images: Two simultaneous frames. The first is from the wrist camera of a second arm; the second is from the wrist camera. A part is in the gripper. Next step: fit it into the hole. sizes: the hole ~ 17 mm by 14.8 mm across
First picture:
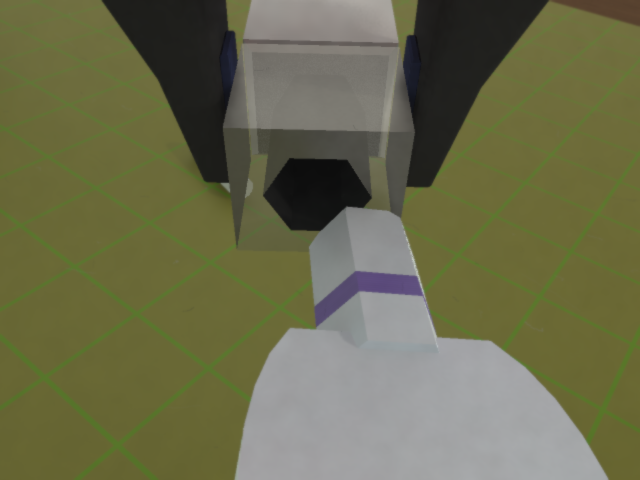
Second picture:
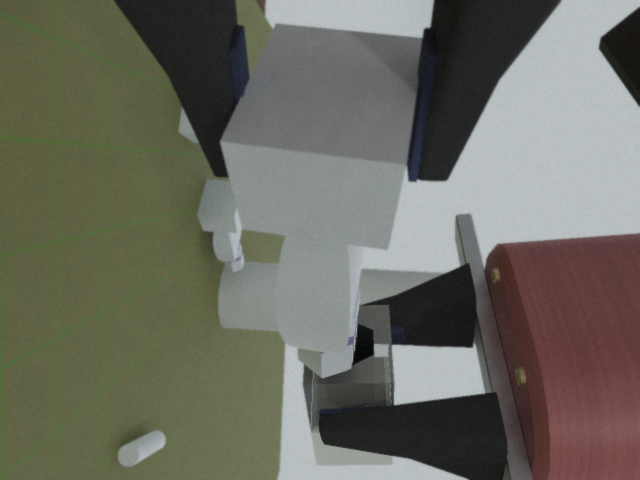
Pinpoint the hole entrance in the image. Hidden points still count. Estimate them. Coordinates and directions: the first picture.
[317, 196]
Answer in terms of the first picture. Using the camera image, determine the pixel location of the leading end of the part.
[359, 237]
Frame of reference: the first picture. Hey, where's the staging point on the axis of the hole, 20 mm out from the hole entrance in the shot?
[315, 296]
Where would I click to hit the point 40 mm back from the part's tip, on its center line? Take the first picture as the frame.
[405, 476]
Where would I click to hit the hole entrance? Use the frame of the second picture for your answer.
[348, 342]
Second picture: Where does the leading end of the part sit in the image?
[327, 356]
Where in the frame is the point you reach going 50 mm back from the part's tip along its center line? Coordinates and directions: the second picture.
[329, 237]
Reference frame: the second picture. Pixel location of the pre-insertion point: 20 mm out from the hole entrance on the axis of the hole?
[344, 297]
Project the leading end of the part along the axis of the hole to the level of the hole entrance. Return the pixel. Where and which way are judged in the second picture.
[327, 362]
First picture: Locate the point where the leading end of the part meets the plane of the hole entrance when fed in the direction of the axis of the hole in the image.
[358, 224]
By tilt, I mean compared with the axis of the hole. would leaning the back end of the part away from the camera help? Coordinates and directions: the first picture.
yes
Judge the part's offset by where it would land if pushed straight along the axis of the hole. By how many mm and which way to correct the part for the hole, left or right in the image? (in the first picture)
6.5 mm left
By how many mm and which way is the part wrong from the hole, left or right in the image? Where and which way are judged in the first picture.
6.5 mm right
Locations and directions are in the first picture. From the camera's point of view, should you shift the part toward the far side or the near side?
The near side
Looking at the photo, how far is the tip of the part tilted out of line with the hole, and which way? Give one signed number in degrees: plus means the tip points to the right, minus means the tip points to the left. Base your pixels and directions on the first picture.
-5°
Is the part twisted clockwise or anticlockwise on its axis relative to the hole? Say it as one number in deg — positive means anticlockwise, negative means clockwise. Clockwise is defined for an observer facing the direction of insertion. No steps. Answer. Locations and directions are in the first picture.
-9
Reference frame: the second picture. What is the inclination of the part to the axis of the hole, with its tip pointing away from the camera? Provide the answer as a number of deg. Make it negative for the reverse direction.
5
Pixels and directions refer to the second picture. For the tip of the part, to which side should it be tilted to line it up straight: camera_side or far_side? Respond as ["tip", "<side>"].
["tip", "camera_side"]
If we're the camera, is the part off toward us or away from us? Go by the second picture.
toward us
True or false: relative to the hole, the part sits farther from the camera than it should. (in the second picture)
False
